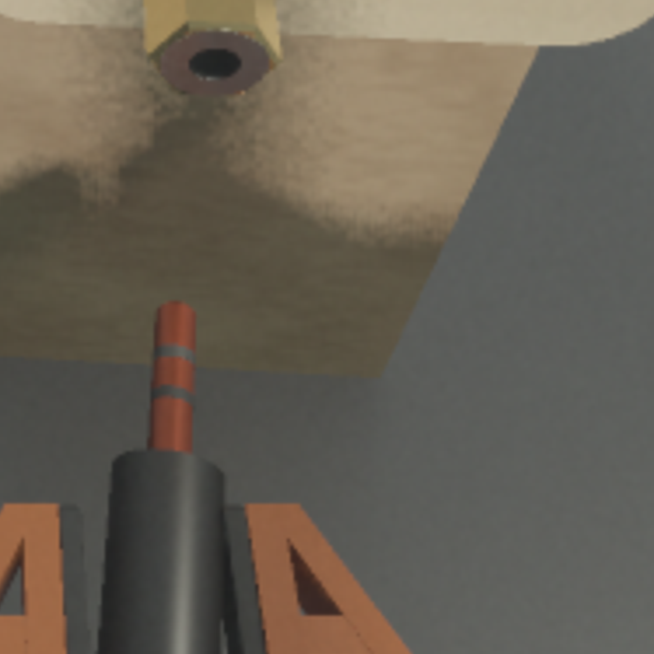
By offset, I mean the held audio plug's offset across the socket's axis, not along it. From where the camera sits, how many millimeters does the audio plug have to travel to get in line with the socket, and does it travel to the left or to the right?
4.2 mm, to the right

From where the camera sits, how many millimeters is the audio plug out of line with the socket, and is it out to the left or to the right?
4.2 mm, to the left

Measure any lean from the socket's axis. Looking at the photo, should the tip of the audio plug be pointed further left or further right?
It should be pointed further left.

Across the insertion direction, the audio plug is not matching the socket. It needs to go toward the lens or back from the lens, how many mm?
Toward the lens, 31.2 mm.

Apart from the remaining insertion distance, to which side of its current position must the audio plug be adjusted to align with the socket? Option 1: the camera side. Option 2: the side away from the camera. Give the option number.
1
